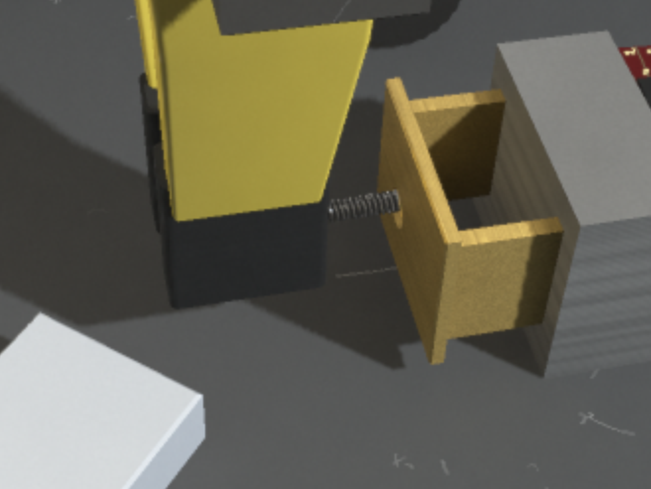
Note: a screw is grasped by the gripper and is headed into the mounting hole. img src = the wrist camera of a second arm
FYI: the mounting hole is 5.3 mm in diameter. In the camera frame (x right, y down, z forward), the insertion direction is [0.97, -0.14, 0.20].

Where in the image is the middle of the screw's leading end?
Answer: (397, 200)
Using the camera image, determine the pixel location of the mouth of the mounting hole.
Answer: (397, 208)
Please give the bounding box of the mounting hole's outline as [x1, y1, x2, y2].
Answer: [393, 192, 401, 223]
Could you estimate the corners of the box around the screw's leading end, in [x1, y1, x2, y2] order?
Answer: [394, 189, 400, 211]
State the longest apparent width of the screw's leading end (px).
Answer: 23 px
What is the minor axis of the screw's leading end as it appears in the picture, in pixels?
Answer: 5 px
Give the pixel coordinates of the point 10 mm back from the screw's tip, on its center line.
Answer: (339, 210)
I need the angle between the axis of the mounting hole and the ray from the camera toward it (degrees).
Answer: 77 deg
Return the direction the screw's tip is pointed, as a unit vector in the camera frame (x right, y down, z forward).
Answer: [0.97, -0.16, 0.19]
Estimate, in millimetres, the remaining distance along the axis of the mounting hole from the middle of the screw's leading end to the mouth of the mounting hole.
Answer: 0.2 mm
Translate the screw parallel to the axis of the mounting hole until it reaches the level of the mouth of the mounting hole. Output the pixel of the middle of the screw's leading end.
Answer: (399, 200)
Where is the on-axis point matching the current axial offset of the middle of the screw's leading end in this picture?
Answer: (396, 208)
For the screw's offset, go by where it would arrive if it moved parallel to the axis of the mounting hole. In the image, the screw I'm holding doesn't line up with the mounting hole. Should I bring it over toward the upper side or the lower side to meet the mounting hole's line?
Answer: lower
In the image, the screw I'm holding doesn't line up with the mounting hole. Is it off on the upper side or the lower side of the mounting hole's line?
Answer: upper
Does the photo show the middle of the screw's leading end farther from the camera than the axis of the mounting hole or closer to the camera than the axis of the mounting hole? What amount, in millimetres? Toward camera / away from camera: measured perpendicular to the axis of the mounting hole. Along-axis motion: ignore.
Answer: closer, 2.2 mm
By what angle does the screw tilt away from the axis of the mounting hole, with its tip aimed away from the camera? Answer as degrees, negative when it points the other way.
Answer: -1
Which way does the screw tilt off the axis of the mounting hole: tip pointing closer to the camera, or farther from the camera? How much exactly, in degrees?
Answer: closer, 1 deg
